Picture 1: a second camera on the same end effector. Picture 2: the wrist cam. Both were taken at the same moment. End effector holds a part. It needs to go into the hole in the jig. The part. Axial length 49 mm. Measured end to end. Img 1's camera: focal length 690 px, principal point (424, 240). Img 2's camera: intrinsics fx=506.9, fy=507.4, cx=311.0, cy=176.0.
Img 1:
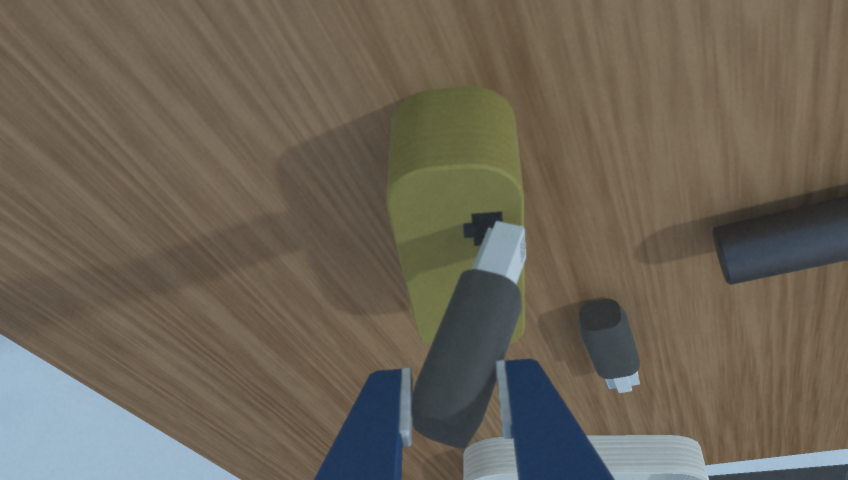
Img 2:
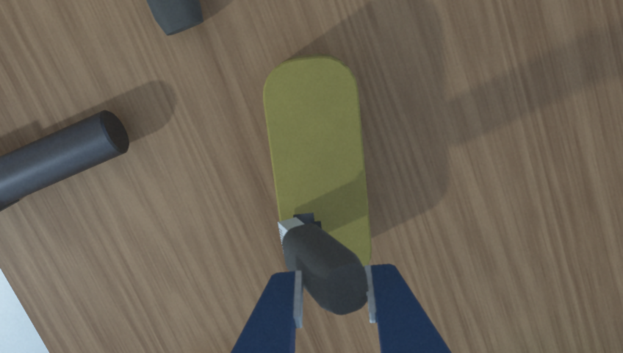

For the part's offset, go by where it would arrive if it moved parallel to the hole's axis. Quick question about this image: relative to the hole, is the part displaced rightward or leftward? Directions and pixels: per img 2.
It's displaced leftward.
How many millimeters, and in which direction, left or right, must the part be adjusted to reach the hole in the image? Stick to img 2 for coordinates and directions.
5.3 mm, right
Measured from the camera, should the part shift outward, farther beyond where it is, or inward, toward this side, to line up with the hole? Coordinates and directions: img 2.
Inward
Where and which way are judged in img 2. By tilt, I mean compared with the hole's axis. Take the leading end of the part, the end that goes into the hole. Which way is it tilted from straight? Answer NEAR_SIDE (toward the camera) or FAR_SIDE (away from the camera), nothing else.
FAR_SIDE
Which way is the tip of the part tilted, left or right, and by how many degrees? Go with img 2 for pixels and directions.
Left, 20 degrees
